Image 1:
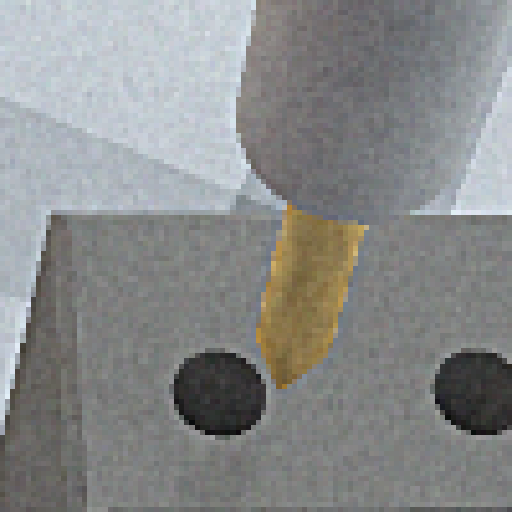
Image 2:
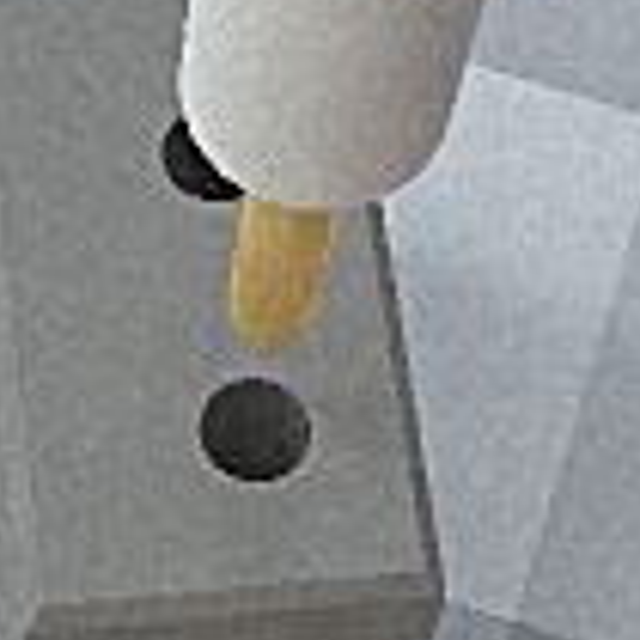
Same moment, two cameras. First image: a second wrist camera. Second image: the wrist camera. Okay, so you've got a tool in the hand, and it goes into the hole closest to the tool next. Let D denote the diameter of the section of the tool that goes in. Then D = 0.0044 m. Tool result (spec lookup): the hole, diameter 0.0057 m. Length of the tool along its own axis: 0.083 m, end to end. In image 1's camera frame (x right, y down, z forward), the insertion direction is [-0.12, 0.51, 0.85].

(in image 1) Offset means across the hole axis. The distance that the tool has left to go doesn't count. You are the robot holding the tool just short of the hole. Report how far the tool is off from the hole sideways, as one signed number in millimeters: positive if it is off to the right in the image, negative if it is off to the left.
+3.2 mm
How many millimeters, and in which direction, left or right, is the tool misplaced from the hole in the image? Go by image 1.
3.2 mm, right
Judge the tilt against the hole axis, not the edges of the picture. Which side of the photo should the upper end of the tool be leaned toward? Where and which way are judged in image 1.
The right.
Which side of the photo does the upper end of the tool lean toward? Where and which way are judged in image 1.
The left.
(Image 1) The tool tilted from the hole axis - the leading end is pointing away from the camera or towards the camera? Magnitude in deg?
1 degree away
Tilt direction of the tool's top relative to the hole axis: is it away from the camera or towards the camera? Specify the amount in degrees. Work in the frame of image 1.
1 degree towards
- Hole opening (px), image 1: (219, 393)
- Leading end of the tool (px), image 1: (280, 384)
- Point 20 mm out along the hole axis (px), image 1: (274, 236)
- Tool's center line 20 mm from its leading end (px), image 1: (323, 224)
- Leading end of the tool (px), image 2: (262, 350)
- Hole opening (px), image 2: (255, 430)
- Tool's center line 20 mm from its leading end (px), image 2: (295, 190)
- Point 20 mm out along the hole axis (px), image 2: (284, 257)
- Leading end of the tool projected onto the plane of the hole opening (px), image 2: (258, 371)
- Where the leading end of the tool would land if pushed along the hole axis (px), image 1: (273, 402)
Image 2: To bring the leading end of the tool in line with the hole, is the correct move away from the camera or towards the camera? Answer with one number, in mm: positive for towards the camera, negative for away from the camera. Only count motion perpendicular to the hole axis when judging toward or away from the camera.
3.3
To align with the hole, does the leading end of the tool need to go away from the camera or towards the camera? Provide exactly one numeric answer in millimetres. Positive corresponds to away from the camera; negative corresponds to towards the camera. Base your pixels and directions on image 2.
-3.3
